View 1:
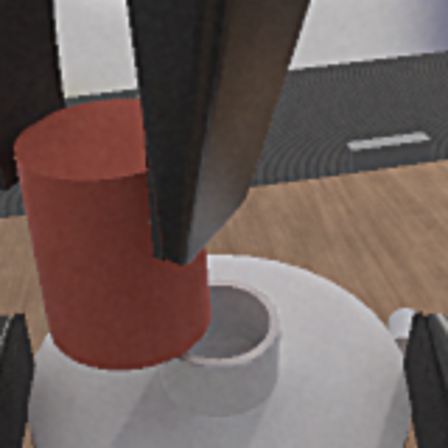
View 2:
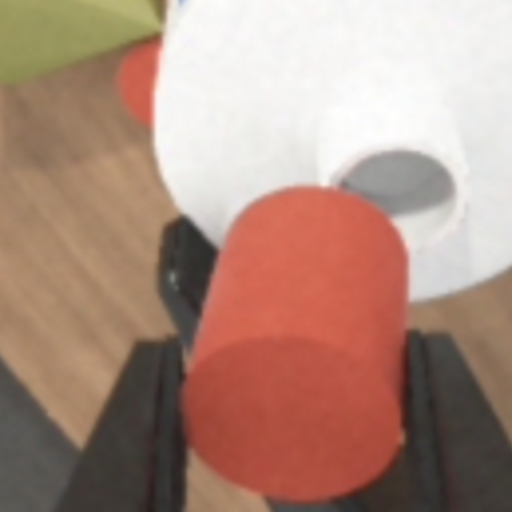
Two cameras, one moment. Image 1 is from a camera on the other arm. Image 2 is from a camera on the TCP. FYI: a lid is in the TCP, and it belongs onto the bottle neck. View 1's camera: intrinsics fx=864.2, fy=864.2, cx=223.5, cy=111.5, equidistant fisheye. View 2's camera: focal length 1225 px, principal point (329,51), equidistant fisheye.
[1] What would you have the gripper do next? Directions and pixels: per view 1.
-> Swing the lid's tail end 3° right and 9° to the near side, pivoting on its leading end. Move the lid 14.1 mm right and 0.9 mm to the far side. Then push it straight on.
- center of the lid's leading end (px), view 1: (129,318)
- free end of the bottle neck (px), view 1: (219,320)
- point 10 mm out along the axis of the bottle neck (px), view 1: (218,275)
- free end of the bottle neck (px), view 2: (396,199)
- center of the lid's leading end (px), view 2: (314,264)
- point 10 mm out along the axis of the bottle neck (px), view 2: (402,247)
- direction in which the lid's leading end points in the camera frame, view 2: [0.08, -0.42, 0.90]
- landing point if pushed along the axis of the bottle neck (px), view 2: (314,253)
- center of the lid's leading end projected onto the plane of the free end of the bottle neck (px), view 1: (130,328)
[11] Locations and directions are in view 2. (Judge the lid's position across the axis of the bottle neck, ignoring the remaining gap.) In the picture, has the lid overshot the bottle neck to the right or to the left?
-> It has overshot to the left.
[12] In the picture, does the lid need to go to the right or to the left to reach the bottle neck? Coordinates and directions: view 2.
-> It needs to go to the right.
